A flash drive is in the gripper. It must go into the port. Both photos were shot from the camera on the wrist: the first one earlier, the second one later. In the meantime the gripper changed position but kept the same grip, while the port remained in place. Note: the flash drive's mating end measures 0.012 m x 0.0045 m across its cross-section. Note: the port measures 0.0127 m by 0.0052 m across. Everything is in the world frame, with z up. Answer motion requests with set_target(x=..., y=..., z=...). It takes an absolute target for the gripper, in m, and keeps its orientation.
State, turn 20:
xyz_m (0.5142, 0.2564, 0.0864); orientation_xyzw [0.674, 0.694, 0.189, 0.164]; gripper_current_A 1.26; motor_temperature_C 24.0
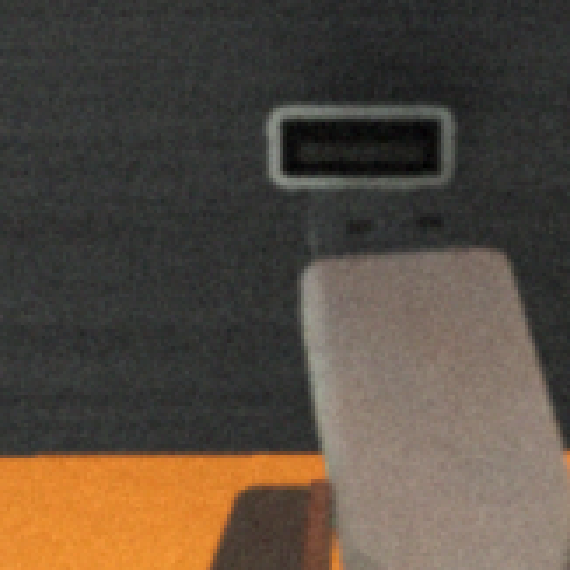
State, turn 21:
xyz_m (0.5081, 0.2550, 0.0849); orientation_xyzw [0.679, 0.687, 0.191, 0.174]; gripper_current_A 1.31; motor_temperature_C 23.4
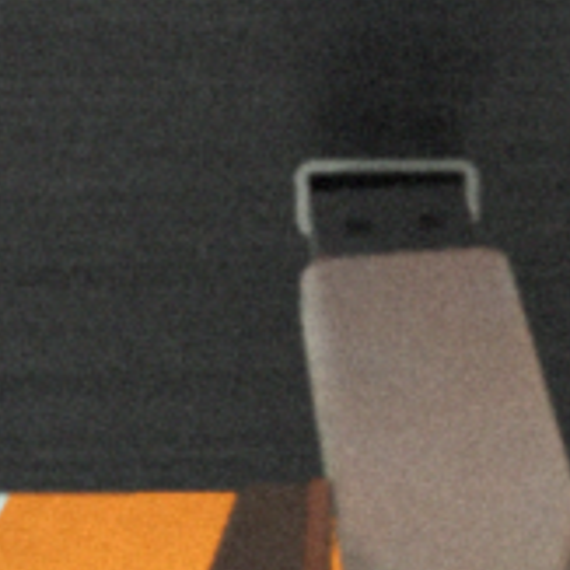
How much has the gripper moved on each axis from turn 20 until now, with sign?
(-0.0061, -0.0014, -0.0015)

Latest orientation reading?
[0.679, 0.687, 0.191, 0.174]
